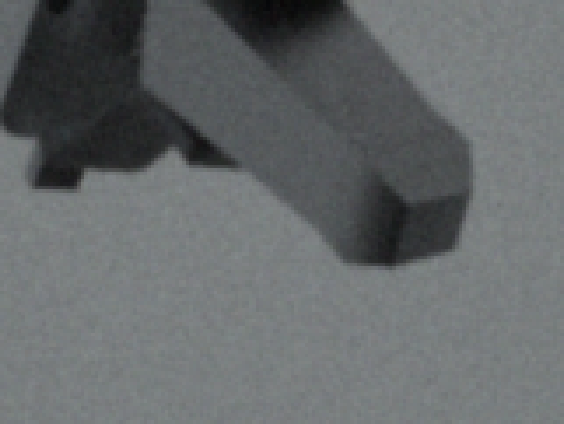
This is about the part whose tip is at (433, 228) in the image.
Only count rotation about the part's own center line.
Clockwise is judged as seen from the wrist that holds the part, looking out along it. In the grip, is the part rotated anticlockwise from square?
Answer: no
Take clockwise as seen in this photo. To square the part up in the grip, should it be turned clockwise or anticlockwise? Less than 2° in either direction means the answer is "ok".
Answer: clockwise
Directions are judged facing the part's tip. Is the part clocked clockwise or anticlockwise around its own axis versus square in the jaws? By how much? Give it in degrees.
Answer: 17° anticlockwise
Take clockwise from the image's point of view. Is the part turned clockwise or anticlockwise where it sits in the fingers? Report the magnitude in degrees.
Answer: 17° anticlockwise
